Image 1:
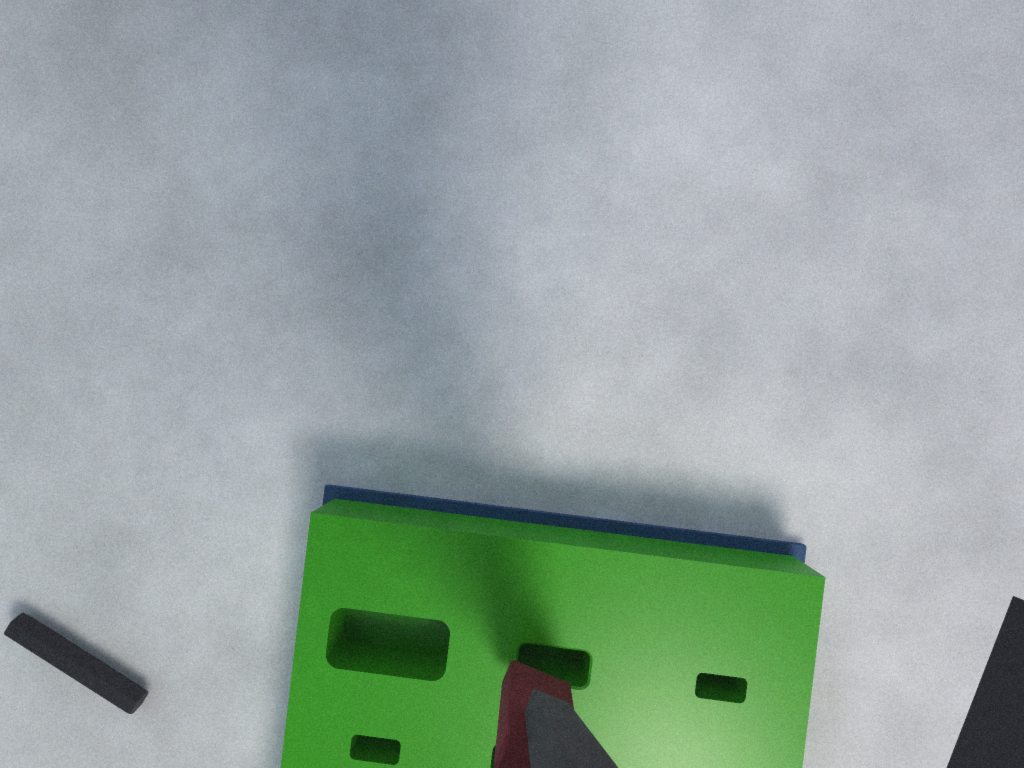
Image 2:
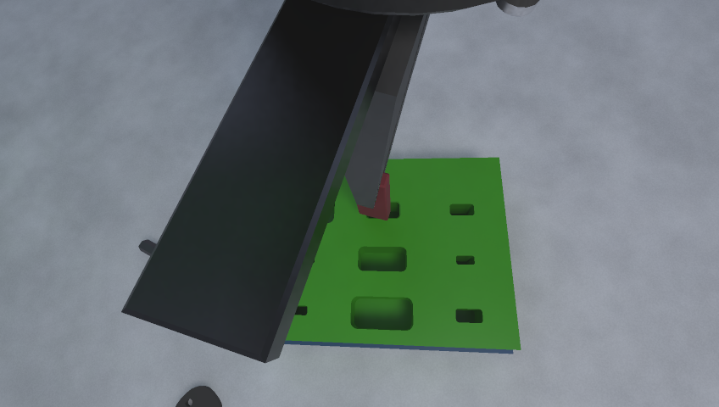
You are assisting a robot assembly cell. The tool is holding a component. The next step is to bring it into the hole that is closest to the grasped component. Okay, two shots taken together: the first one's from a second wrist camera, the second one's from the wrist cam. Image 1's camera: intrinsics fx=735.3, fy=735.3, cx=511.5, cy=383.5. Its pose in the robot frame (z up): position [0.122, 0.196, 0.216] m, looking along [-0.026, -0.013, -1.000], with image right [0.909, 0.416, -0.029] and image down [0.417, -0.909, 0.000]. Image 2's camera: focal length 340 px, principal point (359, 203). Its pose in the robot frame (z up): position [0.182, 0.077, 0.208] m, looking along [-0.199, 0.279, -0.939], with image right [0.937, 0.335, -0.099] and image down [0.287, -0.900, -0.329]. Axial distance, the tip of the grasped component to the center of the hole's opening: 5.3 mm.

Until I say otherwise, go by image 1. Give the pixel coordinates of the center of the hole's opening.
(553, 666)
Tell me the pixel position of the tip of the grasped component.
(536, 683)
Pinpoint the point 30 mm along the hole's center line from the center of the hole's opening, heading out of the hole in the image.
(557, 719)
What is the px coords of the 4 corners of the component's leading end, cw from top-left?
(513, 662), (567, 685), (559, 704), (505, 682)
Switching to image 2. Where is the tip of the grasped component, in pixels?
(374, 211)
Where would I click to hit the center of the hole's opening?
(382, 209)
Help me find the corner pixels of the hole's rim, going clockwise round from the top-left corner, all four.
(366, 201), (399, 201), (399, 217), (366, 217)
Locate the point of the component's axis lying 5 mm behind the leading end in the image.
(374, 208)
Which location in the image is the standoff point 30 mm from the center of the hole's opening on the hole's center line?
(380, 190)
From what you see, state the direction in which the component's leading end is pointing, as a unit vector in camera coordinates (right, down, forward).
[0.10, 0.36, 0.93]
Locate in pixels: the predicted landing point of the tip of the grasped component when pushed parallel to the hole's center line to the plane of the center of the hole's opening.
(375, 214)
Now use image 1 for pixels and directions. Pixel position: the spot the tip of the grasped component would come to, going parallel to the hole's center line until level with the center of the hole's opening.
(536, 675)
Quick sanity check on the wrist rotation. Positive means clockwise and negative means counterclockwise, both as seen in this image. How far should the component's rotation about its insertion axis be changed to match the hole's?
-15°
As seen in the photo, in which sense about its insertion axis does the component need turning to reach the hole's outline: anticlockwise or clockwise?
anticlockwise
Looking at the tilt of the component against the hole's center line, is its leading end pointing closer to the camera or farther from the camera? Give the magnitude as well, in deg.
2° farther
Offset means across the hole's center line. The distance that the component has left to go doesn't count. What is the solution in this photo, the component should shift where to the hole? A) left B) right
B
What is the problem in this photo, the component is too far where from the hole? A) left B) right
A
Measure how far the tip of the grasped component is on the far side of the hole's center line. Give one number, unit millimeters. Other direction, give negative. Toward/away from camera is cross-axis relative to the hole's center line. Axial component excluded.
2
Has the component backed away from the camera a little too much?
Yes
